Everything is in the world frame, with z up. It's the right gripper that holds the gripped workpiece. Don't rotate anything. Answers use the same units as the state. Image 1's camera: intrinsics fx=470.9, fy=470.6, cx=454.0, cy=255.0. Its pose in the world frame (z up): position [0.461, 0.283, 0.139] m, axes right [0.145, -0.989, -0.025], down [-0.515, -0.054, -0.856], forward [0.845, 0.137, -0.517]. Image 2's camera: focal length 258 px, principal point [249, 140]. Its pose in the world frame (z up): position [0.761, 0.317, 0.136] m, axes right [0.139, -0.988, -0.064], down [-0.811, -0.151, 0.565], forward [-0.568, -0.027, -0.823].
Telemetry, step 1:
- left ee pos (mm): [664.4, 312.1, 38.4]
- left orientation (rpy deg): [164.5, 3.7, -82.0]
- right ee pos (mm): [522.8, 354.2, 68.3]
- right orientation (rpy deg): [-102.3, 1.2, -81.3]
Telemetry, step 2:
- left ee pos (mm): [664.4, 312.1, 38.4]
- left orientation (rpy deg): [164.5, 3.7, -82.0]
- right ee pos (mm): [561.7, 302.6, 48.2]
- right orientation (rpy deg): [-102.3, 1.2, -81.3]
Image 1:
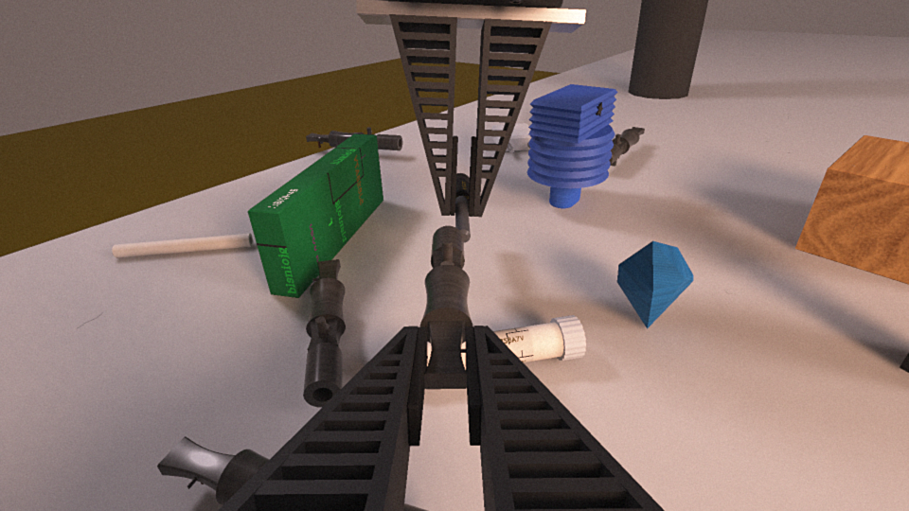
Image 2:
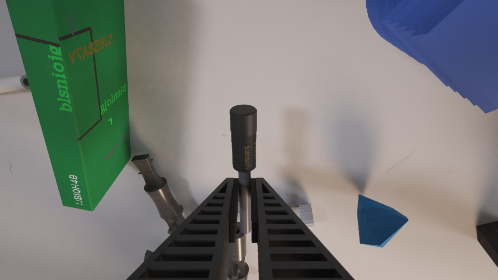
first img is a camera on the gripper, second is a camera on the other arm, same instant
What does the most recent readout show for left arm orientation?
[164.5, 3.7, -82.0]
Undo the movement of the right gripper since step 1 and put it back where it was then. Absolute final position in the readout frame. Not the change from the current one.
[522.8, 354.2, 68.3]
